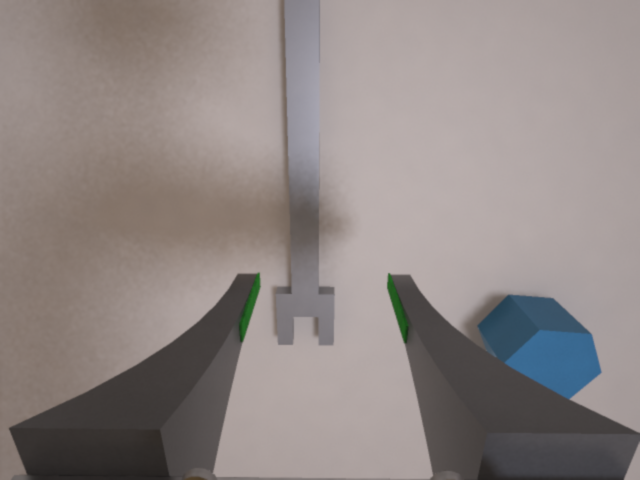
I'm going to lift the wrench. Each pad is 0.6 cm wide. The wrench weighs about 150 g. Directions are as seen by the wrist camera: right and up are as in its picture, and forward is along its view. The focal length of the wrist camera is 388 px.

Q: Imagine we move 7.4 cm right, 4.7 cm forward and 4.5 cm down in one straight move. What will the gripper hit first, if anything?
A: The hexagonal plastic block

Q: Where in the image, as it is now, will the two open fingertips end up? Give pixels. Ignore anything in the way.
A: [428, 363] and [524, 364]

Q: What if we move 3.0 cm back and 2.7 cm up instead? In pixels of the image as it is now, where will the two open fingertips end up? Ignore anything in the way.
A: [244, 195] and [405, 195]

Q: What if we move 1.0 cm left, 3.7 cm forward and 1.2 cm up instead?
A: [251, 244] and [352, 245]

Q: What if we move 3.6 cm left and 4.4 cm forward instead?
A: [198, 270] and [294, 270]
